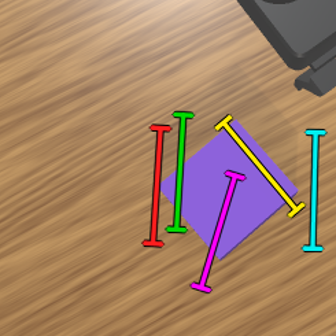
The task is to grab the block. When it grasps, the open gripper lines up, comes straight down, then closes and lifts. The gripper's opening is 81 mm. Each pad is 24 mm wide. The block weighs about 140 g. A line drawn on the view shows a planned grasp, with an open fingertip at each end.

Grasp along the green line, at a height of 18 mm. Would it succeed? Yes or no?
No
